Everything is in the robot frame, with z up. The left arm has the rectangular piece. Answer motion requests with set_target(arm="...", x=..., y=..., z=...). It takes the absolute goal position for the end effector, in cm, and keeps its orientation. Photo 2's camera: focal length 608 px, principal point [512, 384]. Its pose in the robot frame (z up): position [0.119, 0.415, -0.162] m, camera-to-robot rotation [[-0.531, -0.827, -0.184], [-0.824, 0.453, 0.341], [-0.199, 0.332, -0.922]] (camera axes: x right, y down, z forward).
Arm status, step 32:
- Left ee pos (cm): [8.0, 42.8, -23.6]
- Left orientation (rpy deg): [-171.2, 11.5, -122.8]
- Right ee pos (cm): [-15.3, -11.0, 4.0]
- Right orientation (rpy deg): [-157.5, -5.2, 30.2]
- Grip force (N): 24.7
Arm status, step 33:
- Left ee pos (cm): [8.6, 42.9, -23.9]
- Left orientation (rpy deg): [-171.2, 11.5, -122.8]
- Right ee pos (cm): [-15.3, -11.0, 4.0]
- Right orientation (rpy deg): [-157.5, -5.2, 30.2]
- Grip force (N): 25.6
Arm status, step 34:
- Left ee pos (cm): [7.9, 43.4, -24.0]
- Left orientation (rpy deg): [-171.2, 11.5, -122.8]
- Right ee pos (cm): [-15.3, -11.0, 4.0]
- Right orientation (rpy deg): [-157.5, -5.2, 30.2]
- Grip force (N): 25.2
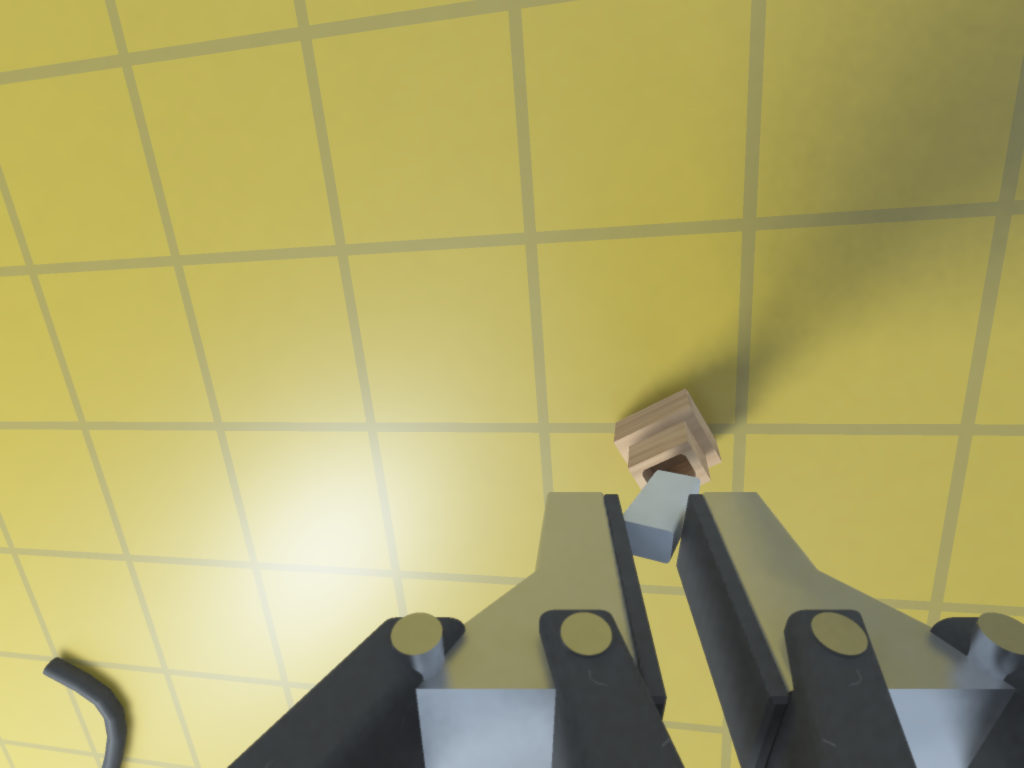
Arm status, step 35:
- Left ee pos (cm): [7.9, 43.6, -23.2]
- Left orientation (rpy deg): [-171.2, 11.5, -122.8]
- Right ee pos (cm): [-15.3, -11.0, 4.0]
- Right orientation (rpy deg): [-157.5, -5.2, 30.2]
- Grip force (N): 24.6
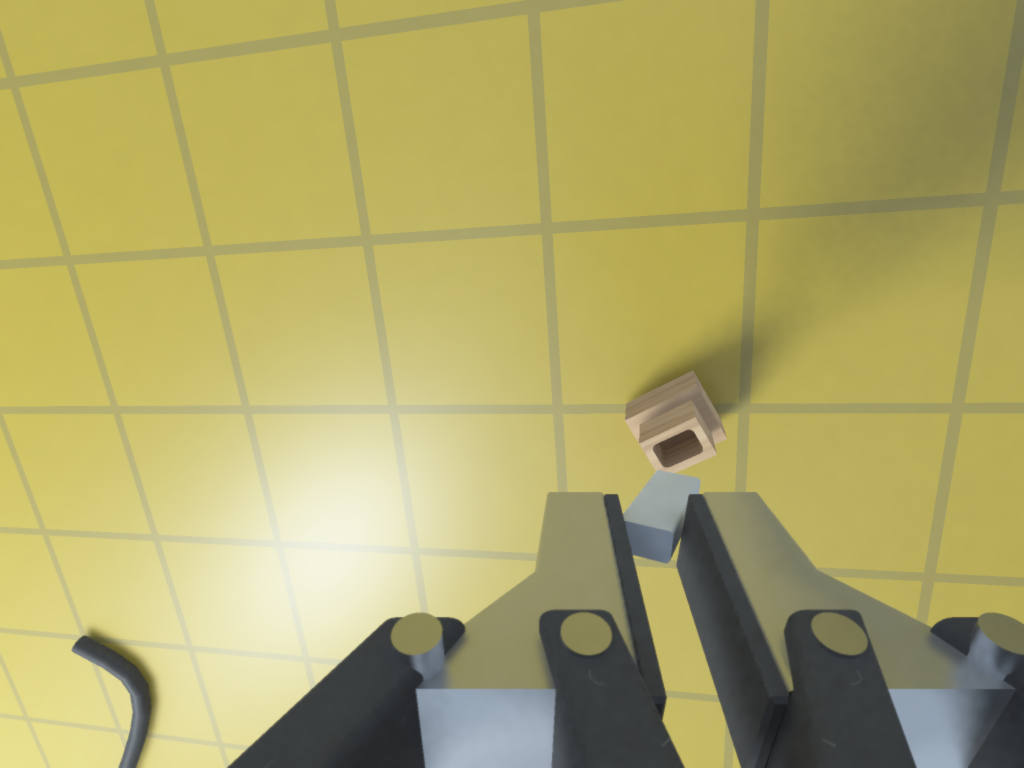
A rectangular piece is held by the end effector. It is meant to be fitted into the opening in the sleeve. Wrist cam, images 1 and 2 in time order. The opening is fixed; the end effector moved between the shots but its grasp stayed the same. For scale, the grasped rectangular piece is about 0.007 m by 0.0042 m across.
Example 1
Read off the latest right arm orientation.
[-157.5, -5.2, 30.2]
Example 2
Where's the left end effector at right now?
[7.9, 43.6, -23.2]
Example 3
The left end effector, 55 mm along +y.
set_target(arm="left", x=7.9, y=49.1, z=-23.2)
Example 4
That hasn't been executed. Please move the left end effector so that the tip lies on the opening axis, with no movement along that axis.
set_target(arm="left", x=7.9, y=43.5, z=-23.2)
